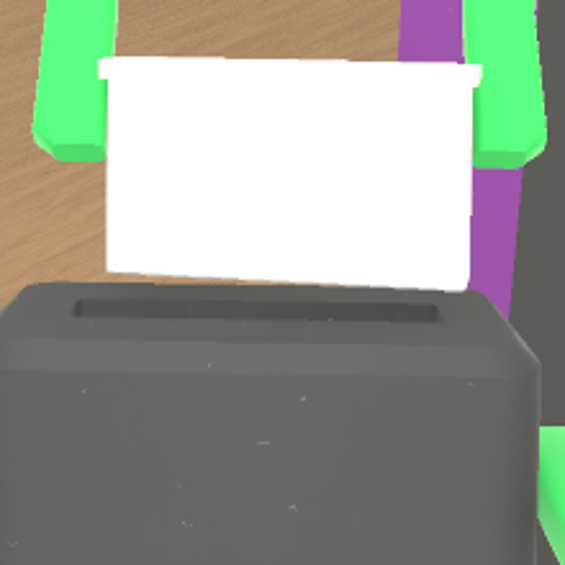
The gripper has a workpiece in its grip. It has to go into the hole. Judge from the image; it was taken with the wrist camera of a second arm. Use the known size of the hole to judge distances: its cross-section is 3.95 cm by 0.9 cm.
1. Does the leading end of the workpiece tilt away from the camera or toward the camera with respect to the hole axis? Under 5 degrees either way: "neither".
neither
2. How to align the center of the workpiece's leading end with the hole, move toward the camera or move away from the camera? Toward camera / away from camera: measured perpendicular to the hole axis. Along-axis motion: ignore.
Toward
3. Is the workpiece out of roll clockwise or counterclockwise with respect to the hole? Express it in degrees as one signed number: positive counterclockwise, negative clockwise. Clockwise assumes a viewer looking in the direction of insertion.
-11.1
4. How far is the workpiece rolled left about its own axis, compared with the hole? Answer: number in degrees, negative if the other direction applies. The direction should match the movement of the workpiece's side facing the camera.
11.1
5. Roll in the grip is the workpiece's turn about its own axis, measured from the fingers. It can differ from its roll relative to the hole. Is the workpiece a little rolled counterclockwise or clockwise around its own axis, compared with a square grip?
Clockwise
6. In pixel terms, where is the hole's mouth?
(256, 310)
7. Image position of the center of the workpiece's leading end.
(287, 275)
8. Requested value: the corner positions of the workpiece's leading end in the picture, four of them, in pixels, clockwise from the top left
(103, 273), (126, 260), (469, 277), (465, 292)
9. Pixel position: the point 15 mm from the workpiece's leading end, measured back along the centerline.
(289, 138)
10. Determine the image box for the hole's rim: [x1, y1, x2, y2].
[66, 298, 446, 322]
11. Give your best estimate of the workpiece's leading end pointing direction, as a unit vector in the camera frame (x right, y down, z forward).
[-0.01, 1.00, 0.05]
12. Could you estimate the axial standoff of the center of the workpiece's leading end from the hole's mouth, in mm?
3.3
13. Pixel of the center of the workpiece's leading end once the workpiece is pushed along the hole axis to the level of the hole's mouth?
(286, 305)
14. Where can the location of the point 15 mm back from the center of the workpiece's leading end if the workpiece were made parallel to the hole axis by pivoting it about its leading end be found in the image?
(289, 138)
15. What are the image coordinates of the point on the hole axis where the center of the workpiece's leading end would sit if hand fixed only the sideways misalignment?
(256, 279)
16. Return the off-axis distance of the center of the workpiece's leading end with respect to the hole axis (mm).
4.3
